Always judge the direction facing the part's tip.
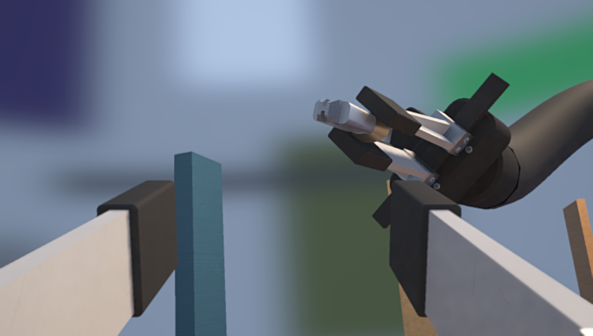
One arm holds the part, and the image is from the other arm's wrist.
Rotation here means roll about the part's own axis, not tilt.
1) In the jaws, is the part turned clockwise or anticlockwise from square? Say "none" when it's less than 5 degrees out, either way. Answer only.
anticlockwise
